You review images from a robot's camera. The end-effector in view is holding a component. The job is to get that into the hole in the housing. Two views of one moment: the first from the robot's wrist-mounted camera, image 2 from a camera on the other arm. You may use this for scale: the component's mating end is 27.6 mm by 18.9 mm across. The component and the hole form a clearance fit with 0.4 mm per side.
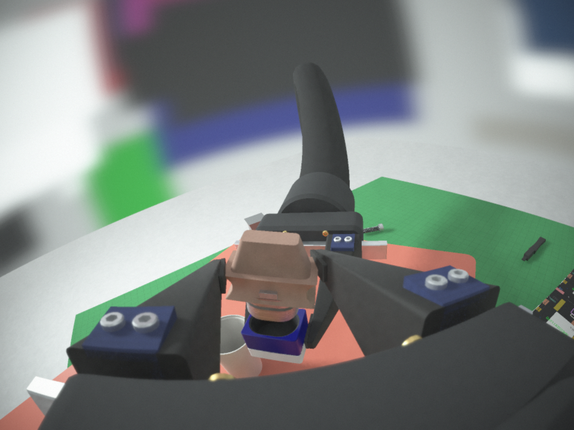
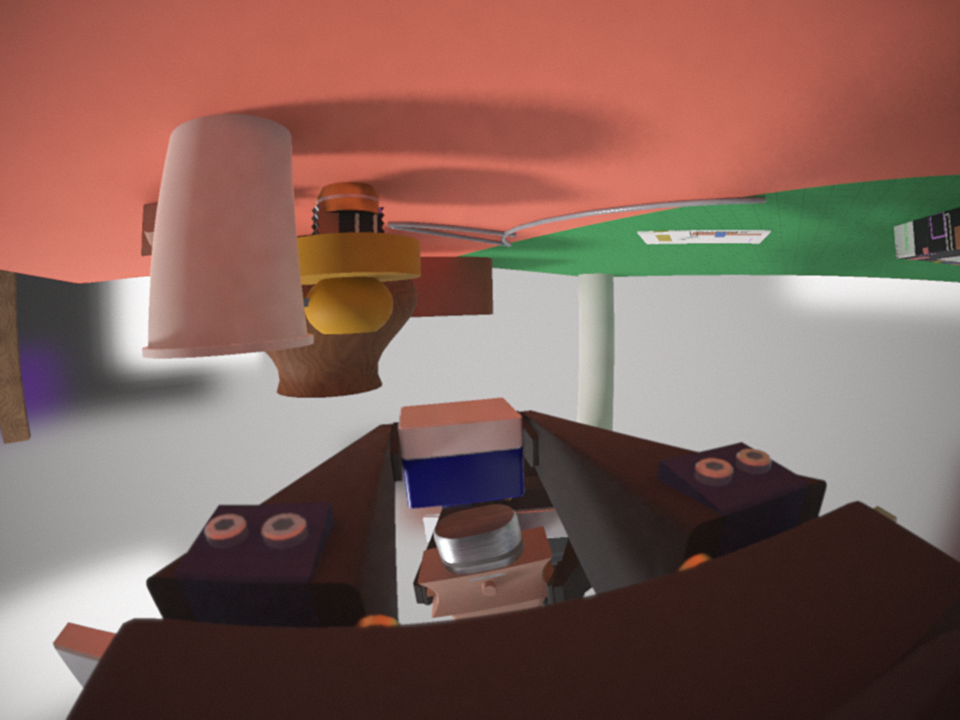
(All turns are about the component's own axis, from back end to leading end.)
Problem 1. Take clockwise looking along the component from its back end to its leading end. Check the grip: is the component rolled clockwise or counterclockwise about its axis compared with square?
clockwise

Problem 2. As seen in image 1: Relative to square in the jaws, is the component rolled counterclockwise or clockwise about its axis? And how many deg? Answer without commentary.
17.8 degrees clockwise
